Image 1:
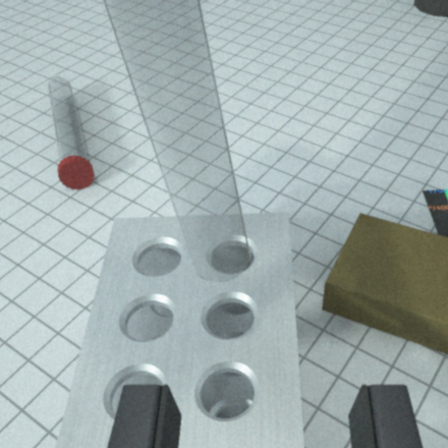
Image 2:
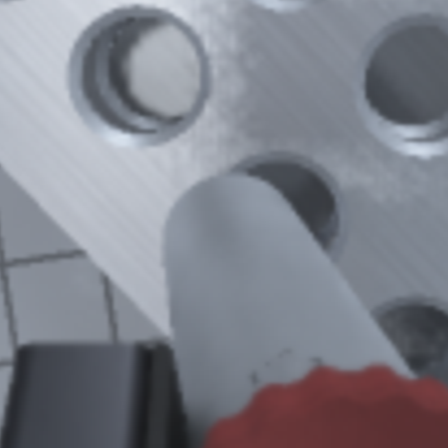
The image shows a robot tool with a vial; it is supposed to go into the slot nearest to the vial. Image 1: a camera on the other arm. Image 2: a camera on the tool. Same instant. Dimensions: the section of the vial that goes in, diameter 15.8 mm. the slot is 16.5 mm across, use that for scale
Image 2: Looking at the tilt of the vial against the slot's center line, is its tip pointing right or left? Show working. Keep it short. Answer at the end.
Tip at (230, 239)
50 mm back along its center line: (268, 337)
If it were straight, that would be at (194, 338)
The difference has a component of 73.3 px right
At about 12.14 px/mm, that's 73.3 / 12.14 = 6.0 mm
Its rear end leans asin(6.0 / 50) = 7° that way, so its tip points left
Answer: left

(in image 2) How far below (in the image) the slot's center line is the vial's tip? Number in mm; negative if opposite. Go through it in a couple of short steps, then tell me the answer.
Tip at (230, 239), slot at (278, 221)
Gap along the axis ≈ 32.3 mm
Pushed straight in, it lands at (244, 201)
Its miss has a component of 20.5 px up in the image
Scale that way ≈ 7.25 px/mm
Offset = 20.5 / 7.25 = 2.8 mm
Answer: -2.8
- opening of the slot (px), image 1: (229, 314)
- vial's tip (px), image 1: (222, 263)
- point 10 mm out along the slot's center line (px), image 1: (226, 297)
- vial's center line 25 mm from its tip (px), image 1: (202, 185)
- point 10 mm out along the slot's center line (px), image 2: (275, 233)
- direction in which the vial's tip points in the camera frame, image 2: [-0.12, -0.05, 0.99]
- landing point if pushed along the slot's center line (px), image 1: (233, 327)
